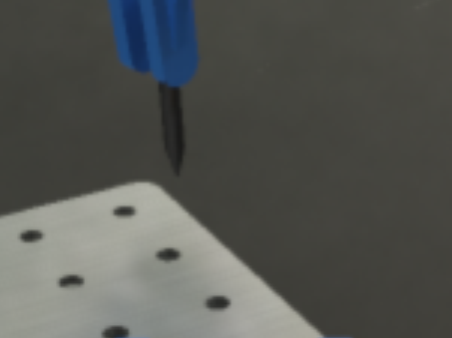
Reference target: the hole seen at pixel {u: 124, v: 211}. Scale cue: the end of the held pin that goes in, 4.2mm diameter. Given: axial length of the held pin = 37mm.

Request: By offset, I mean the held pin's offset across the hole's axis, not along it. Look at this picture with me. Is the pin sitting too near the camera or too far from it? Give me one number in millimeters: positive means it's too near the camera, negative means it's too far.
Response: -4.5 mm
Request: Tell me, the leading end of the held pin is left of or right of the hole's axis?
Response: right
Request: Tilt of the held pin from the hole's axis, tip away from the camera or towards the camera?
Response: towards
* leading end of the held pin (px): (177, 176)
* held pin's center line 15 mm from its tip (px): (171, 104)
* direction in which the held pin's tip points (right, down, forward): [0.07, 0.91, 0.41]
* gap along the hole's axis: 5.0 mm
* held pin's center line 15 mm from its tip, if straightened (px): (174, 108)
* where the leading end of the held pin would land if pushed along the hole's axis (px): (178, 198)
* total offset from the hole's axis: 11.9 mm
